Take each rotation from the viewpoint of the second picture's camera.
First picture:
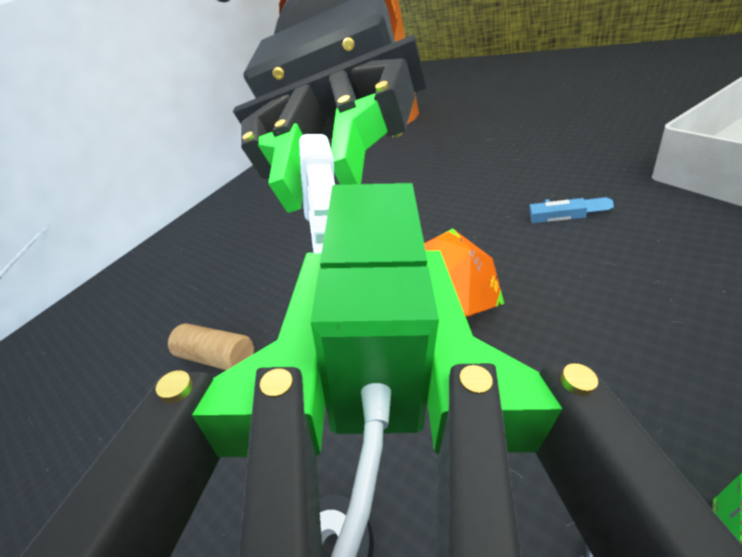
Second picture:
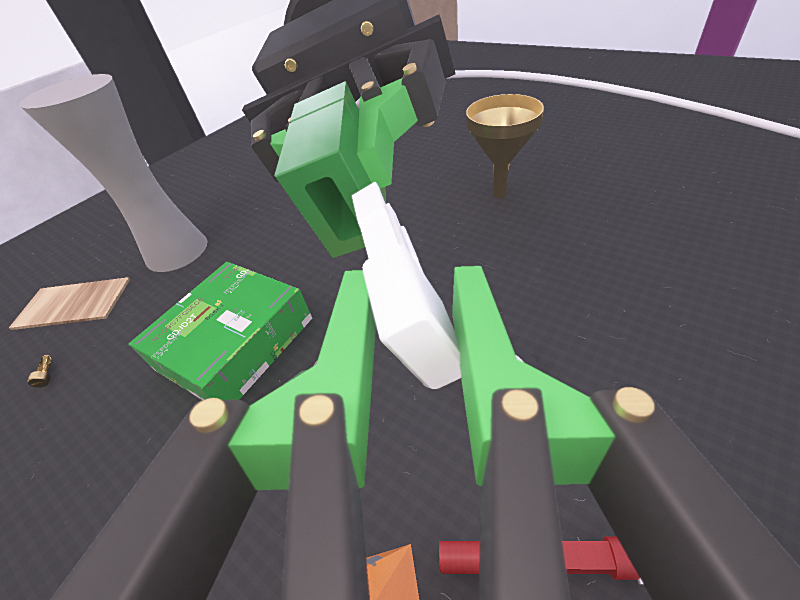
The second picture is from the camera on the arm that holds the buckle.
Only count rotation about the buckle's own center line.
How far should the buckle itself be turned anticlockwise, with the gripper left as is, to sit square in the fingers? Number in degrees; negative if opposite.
-24
